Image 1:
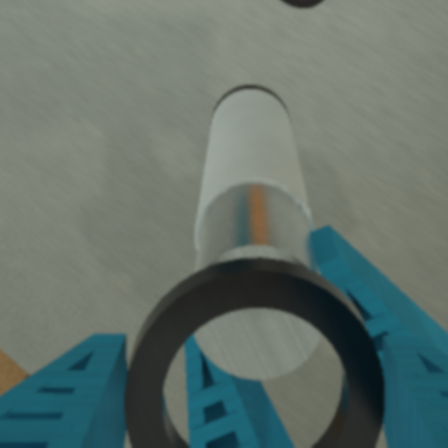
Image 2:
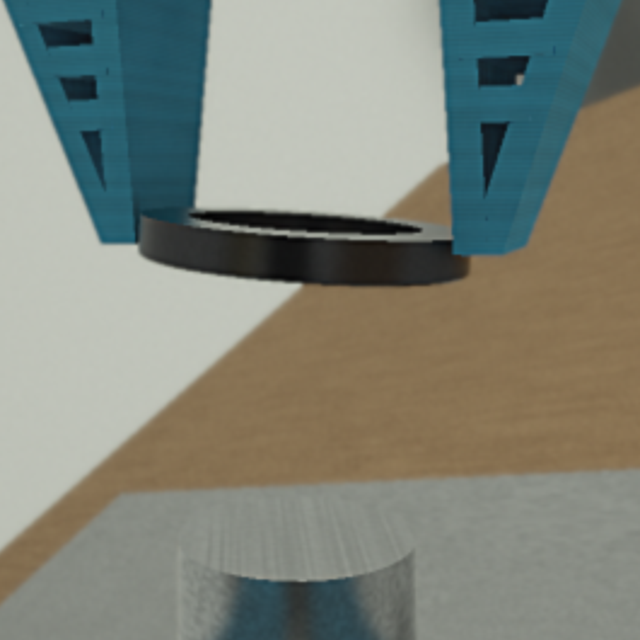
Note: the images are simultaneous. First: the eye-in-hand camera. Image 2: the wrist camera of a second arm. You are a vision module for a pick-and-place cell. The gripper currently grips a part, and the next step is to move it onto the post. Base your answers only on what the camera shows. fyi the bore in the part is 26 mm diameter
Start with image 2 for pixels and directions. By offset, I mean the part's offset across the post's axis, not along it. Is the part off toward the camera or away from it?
away
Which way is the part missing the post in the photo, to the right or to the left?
It's missing it to the right.
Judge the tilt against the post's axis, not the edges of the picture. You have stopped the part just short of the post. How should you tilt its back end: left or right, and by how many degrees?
Left, 3.8°
